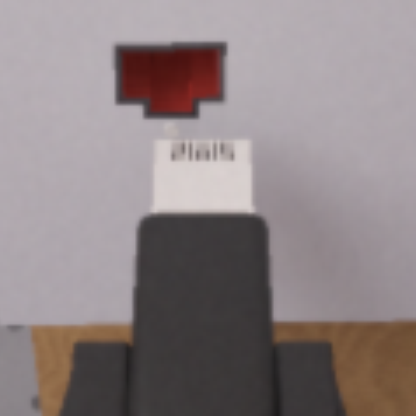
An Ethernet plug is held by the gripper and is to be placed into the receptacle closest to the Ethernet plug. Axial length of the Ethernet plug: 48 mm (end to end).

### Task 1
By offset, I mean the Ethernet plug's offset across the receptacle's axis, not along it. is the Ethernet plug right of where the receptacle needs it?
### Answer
yes
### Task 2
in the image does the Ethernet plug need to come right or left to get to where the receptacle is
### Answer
left
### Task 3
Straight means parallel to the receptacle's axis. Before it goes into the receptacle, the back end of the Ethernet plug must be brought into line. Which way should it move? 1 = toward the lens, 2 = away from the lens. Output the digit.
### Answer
1
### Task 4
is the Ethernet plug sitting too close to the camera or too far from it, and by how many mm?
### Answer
too far from the camera, 9 mm
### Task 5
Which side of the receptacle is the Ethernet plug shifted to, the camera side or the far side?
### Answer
The far side, 9 mm.
